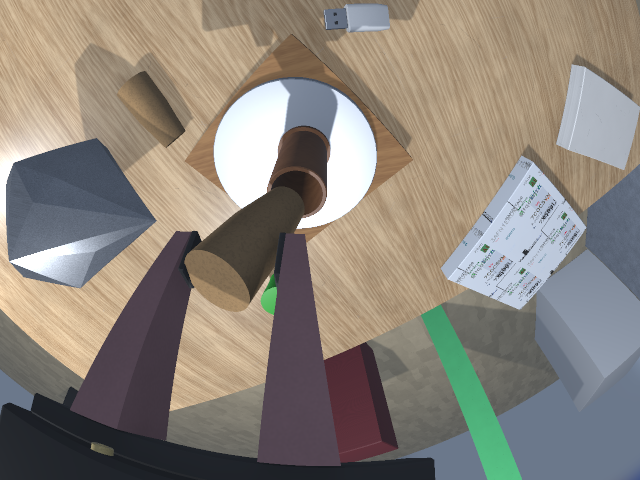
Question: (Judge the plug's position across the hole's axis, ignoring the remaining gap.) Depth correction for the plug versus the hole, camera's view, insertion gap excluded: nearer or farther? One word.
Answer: farther
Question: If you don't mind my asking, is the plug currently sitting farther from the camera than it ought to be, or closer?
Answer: closer
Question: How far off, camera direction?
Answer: 1 mm too close to the camera.
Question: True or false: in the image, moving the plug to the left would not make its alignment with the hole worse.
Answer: False
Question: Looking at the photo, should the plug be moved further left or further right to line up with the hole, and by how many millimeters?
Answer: Further right, 3 mm
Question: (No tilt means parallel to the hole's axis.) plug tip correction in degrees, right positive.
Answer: -19
